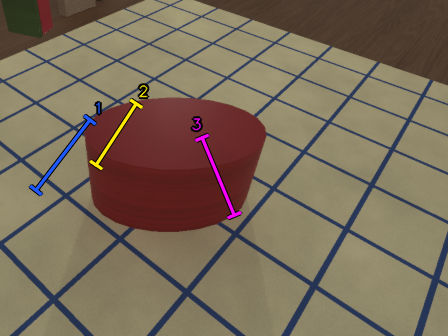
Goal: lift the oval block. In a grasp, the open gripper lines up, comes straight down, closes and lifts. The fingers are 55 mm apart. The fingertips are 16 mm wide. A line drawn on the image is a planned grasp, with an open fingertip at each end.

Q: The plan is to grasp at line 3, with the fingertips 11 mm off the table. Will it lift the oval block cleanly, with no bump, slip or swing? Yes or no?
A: Yes
